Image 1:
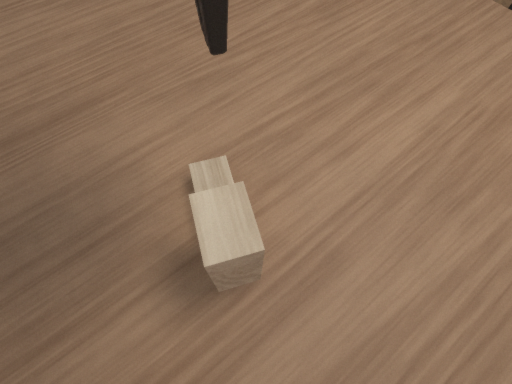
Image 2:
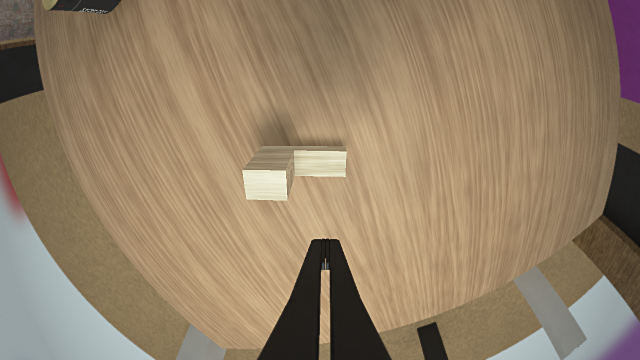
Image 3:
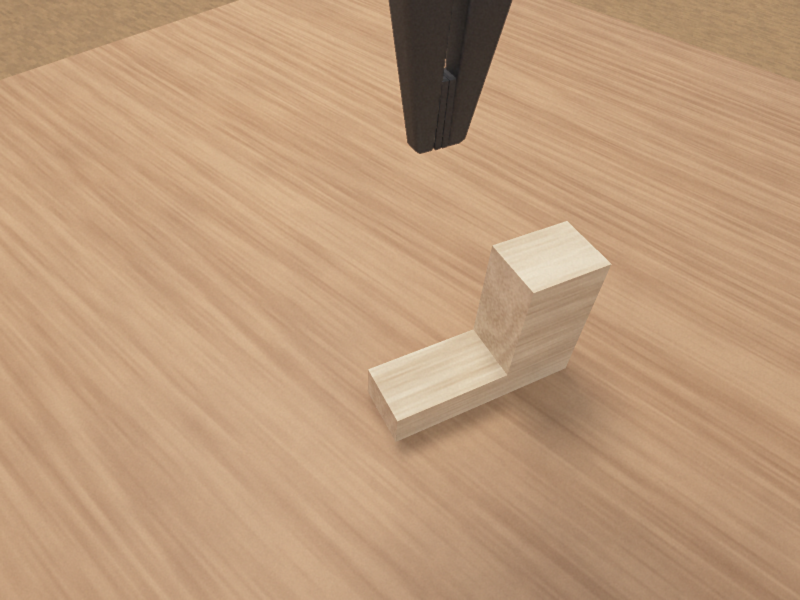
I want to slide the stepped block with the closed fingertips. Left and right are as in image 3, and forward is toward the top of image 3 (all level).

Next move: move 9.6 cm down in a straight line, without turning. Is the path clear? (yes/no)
yes
